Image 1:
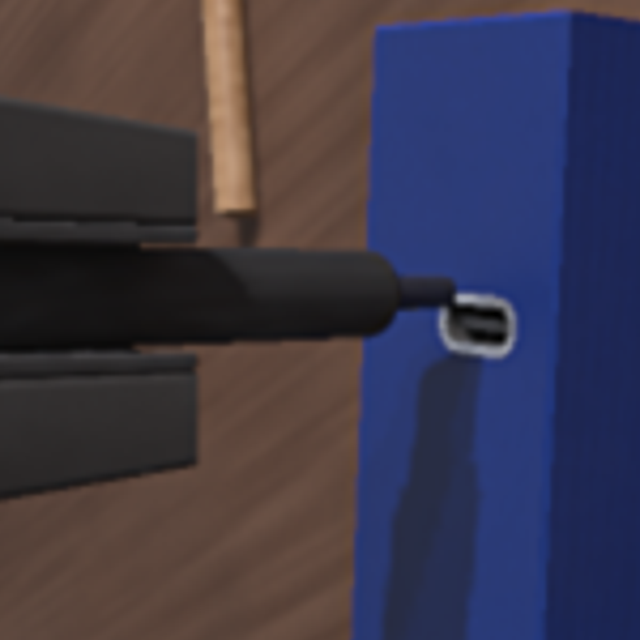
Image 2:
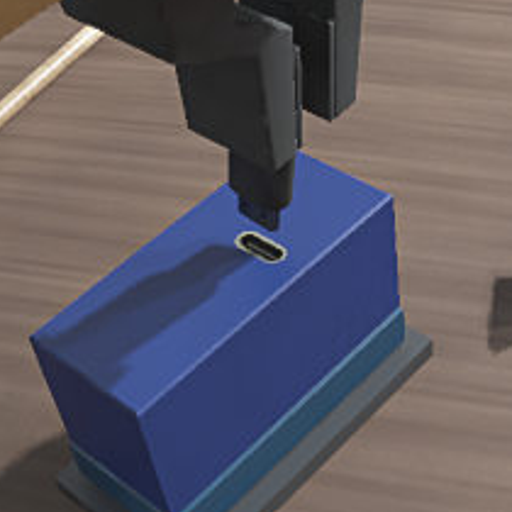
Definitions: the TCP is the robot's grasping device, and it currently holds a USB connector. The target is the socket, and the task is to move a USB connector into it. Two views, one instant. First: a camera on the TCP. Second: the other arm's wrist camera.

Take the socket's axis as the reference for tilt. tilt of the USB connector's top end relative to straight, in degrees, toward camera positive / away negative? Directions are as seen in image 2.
+10°
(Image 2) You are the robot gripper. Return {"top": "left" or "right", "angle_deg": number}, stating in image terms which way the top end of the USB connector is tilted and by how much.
{"top": "right", "angle_deg": 8}
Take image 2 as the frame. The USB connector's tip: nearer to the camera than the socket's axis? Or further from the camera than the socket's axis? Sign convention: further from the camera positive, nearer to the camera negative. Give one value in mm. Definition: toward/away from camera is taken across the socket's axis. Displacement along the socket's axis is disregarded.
3.0
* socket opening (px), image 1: [477, 324]
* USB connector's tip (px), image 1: [420, 292]
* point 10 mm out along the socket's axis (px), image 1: [357, 325]
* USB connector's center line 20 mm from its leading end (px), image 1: [190, 296]
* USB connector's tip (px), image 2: [258, 218]
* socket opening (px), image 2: [260, 247]
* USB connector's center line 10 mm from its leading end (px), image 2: [260, 178]
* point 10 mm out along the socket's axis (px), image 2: [253, 202]
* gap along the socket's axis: 3.8 mm
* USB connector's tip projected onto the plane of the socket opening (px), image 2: [261, 235]
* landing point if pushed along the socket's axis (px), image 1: [464, 293]
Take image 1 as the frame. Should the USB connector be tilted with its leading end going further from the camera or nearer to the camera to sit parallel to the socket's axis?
nearer
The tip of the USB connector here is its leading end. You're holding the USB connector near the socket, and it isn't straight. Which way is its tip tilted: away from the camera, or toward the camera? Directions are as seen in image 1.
away
